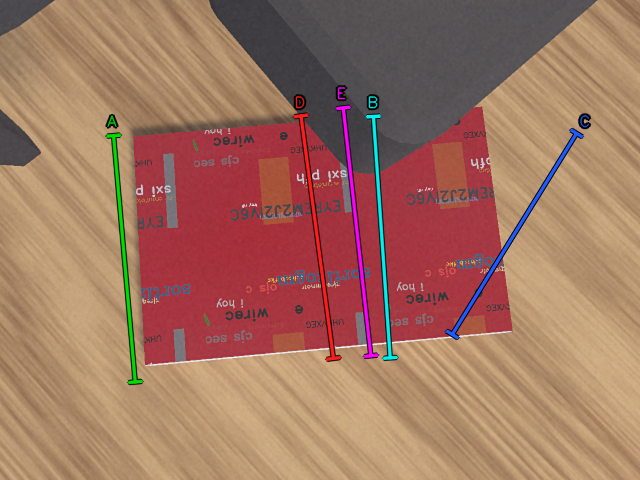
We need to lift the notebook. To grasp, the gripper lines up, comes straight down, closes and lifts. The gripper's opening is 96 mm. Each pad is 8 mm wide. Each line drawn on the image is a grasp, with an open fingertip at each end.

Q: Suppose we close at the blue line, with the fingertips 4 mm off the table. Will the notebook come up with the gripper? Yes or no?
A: No
